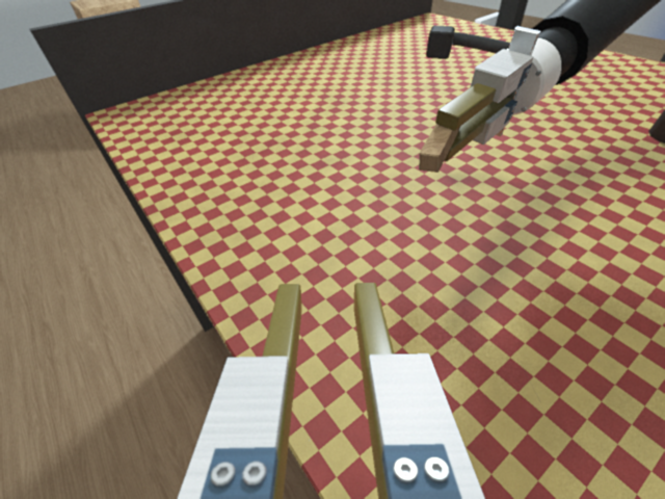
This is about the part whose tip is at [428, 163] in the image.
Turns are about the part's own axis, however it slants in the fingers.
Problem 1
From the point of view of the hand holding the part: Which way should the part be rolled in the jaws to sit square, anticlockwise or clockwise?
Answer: Anticlockwise
